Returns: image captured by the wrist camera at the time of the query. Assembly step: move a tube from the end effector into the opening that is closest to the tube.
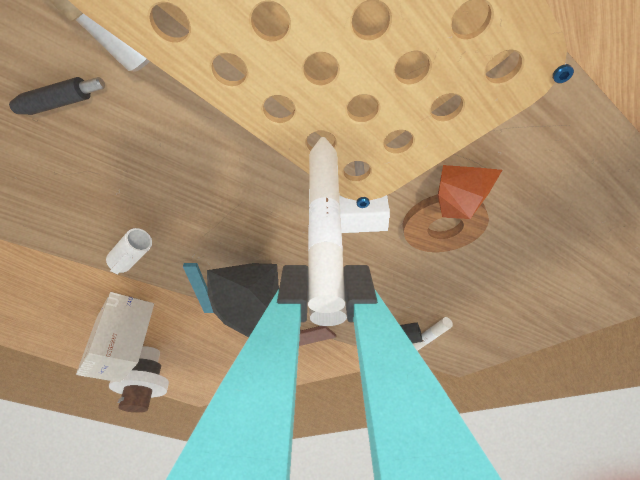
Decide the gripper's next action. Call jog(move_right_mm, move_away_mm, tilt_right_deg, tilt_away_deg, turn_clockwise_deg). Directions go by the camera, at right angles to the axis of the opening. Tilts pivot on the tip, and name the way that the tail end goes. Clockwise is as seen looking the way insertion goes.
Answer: jog(-0.9, 2.8, 0, 0, 0)
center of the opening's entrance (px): [320, 143]
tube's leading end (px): [323, 139]
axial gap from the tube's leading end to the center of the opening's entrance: 1 mm
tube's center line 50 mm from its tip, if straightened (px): [325, 231]
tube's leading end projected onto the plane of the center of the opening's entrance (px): [322, 138]
